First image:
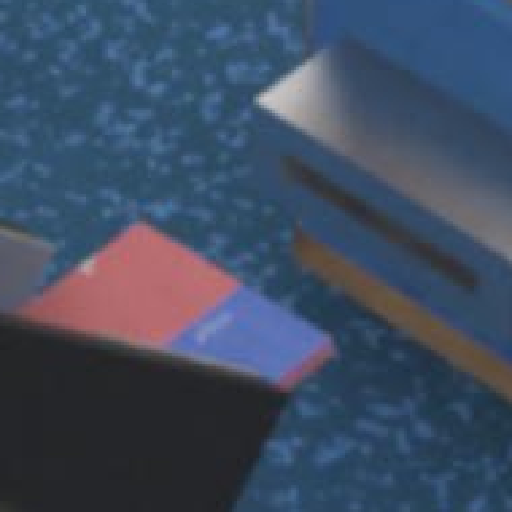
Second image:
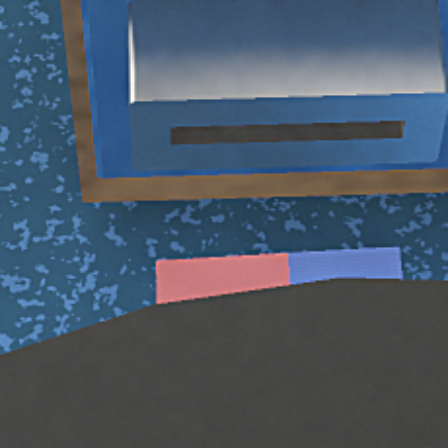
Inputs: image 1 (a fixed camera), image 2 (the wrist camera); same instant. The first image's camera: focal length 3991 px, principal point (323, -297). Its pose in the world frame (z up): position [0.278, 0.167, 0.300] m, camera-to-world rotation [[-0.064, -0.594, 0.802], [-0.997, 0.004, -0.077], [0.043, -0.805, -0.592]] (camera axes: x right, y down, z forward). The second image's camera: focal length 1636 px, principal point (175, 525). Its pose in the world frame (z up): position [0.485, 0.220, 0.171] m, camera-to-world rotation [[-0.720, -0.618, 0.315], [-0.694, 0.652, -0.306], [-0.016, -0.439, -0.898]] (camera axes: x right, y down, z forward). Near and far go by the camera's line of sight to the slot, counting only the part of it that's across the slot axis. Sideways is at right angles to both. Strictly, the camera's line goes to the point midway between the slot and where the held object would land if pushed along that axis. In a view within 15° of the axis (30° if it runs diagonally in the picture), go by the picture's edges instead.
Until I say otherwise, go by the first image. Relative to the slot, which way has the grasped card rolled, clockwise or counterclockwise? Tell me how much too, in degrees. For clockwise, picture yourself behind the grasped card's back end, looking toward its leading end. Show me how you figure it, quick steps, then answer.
Across its leading end, its midline runs from (141, 229) to (333, 345)
Matched to the slot, that would run from (141, 224) to (332, 350)
So it's rolled about 3° counterclockwise
Answer: counterclockwise, 3 degrees
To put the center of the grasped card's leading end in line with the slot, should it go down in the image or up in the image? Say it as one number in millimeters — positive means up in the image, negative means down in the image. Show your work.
Leading end at (235, 286), slot at (378, 222)
Gap along the axis ≈ 18.3 mm
Pushed straight in, it lands at (363, 188)
Its miss has a component of 36.0 px up in the image
Scale that way ≈ 10.46 px/mm
Offset = 36.0 / 10.46 = 3.4 mm
Answer: -3.4
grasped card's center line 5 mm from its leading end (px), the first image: (199, 314)
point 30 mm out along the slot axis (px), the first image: (165, 387)
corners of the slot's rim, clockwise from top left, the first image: (282, 150), (478, 274), (476, 296), (281, 172)
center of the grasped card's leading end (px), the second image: (277, 258)
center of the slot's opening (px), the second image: (287, 132)
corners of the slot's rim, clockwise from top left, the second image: (170, 127), (405, 120), (402, 138), (170, 144)
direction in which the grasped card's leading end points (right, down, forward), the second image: [-0.02, -0.90, 0.44]
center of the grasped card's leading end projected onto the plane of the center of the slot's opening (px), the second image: (268, 113)
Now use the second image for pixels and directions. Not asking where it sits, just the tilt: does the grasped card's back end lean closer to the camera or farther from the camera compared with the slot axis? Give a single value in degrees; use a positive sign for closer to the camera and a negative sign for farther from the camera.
0
